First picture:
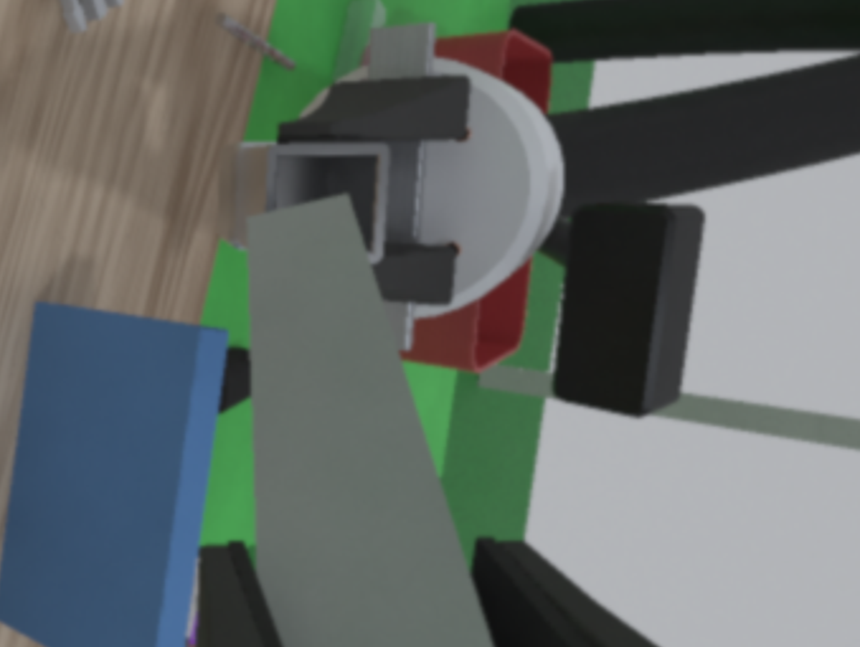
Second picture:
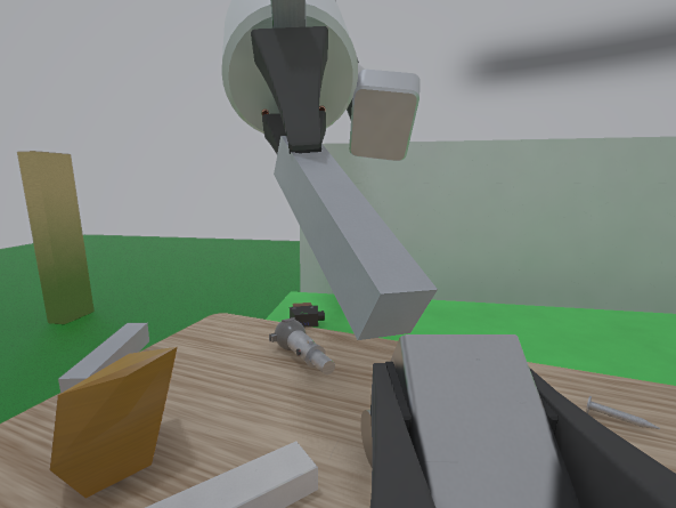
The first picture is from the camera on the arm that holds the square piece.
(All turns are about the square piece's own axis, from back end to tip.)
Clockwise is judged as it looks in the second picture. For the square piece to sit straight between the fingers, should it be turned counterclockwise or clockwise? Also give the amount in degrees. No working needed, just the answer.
18° counterclockwise
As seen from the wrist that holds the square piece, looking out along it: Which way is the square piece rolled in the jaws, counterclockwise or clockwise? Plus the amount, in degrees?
18° counterclockwise
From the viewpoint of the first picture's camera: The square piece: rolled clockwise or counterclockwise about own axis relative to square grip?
Counterclockwise
